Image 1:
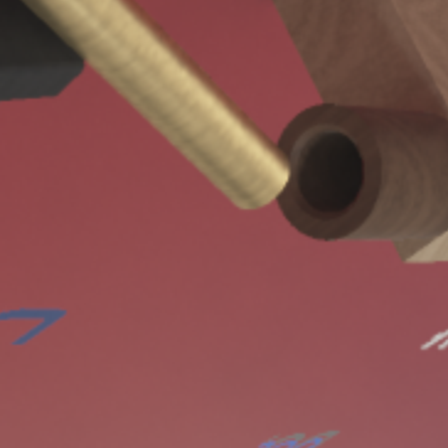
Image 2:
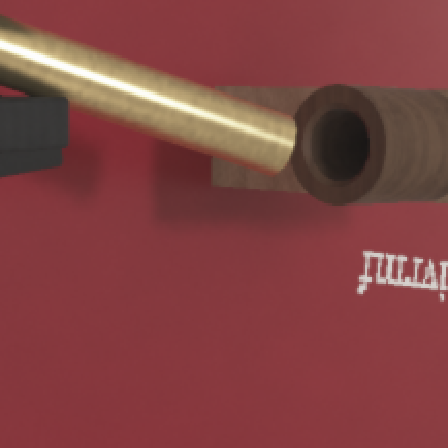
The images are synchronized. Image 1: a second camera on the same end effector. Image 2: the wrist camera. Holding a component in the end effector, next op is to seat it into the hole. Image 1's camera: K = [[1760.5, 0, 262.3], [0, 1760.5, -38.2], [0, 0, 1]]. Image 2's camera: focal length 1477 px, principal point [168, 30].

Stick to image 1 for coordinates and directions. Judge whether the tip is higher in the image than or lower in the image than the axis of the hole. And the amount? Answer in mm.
1.1 mm lower

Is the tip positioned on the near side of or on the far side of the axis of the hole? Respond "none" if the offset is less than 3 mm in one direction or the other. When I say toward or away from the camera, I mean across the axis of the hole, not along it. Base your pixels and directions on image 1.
none

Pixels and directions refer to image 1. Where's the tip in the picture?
[260, 180]

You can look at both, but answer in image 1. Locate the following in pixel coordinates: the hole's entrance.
[325, 171]

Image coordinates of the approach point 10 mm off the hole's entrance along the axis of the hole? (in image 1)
[270, 169]

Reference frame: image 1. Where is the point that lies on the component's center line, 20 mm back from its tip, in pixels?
[156, 77]

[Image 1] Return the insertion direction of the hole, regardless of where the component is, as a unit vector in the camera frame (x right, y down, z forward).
[0.62, 0.11, 0.78]

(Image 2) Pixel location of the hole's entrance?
[336, 144]

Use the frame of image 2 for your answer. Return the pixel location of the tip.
[282, 146]

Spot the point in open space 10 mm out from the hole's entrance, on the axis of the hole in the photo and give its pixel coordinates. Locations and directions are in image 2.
[286, 144]

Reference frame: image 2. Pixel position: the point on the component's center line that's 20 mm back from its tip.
[132, 95]

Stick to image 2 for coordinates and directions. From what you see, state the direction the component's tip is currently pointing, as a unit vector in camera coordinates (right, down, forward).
[0.89, 0.32, 0.33]

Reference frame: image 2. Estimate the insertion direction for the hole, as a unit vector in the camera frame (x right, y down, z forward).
[0.69, 0.06, 0.72]

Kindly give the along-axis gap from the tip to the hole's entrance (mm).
12.3

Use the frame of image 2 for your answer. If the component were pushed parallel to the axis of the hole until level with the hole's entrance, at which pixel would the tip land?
[343, 146]

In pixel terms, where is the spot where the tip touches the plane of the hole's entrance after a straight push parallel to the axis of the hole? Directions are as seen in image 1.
[328, 181]

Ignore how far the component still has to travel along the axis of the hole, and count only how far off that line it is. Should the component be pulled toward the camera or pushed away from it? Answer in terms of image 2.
pushed

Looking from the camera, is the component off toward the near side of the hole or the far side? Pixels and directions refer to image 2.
Near side
